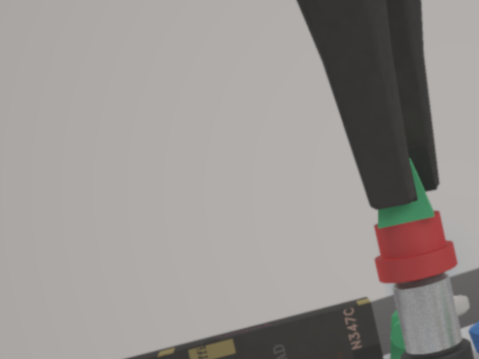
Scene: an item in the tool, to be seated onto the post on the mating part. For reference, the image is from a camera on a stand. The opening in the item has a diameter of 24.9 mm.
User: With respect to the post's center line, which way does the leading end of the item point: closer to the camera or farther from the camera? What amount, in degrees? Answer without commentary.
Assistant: 0 deg

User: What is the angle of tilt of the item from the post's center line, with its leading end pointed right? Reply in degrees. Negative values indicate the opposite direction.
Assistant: 0

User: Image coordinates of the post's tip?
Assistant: [419, 276]

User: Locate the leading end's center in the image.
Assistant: [418, 272]

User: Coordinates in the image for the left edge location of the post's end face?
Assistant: [395, 281]

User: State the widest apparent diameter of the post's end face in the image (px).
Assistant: 48

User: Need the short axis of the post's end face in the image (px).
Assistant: 9

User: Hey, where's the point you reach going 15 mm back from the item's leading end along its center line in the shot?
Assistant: [410, 235]

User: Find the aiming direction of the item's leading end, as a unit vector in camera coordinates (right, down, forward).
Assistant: [0.21, 0.97, 0.09]

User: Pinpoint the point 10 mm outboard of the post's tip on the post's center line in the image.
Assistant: [414, 252]

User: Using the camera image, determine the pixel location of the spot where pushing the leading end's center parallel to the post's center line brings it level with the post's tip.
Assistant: [419, 276]

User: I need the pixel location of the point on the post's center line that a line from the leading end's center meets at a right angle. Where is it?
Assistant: [418, 272]
